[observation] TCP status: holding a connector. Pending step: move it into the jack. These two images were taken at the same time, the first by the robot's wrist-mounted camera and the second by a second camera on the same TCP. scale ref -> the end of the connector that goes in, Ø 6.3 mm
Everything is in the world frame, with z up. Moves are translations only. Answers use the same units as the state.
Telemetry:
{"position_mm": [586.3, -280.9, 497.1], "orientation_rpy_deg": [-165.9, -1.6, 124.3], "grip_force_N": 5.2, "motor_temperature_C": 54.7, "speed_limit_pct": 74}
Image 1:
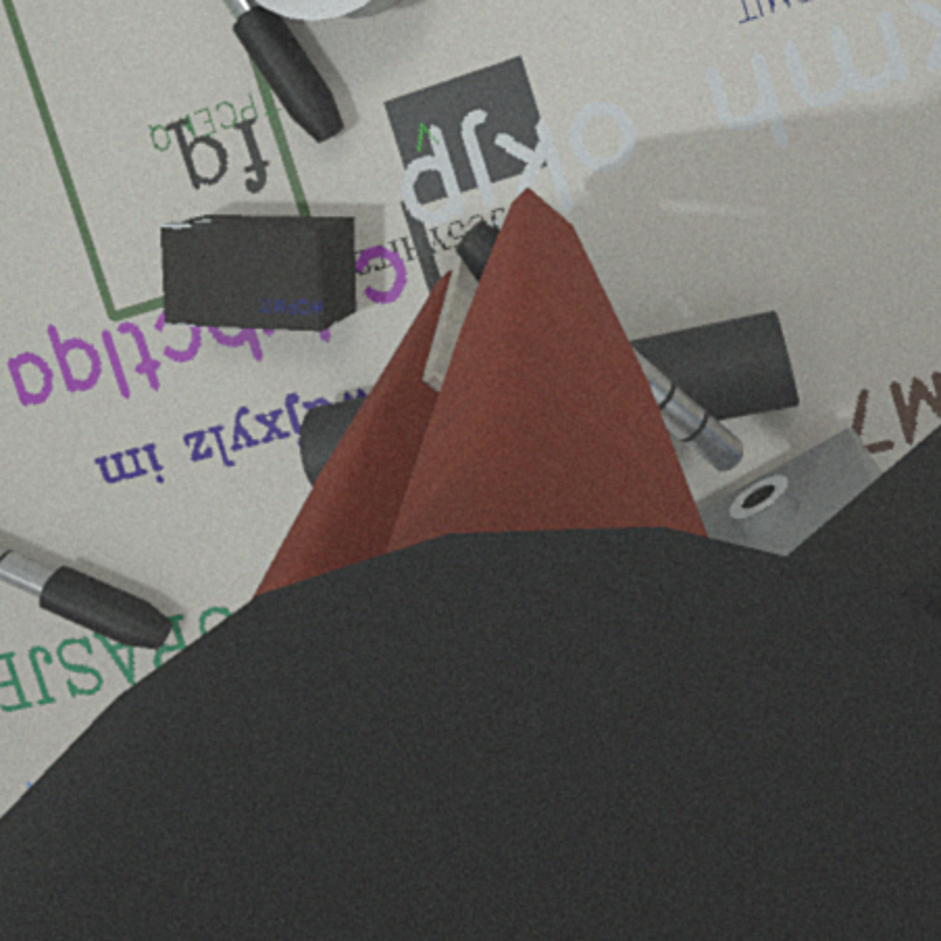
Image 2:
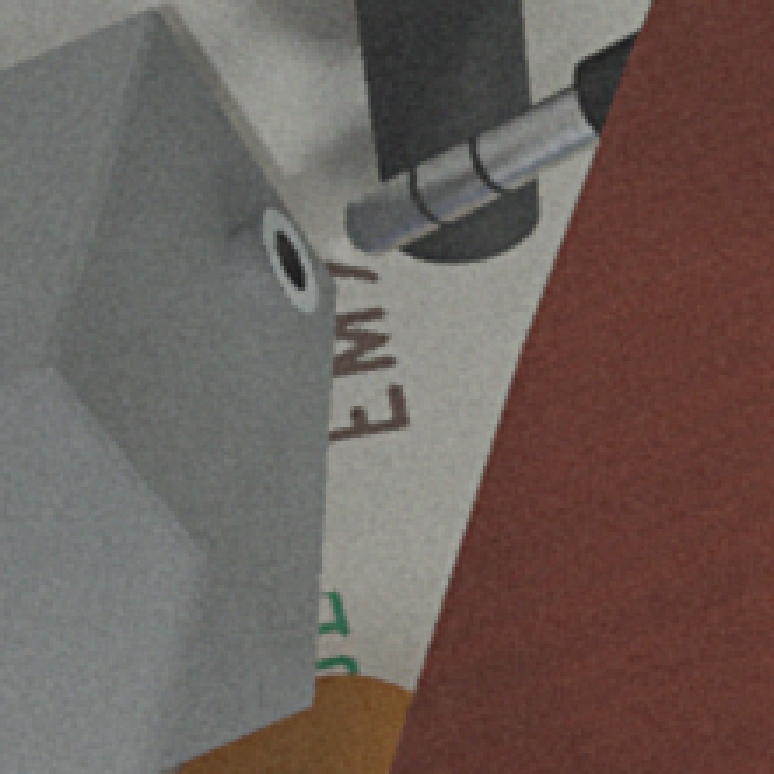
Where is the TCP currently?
[586.3, -280.9, 497.1]
